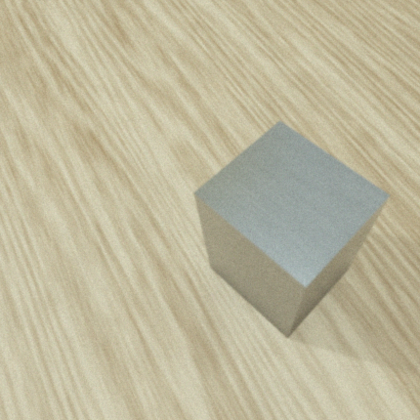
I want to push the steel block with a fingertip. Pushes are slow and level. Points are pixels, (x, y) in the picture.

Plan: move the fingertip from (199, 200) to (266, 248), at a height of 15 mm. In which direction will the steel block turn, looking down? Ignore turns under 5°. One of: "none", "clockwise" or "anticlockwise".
none

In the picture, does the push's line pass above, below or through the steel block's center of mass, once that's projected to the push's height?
Through it

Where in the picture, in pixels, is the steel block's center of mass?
(284, 238)

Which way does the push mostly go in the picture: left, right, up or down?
right
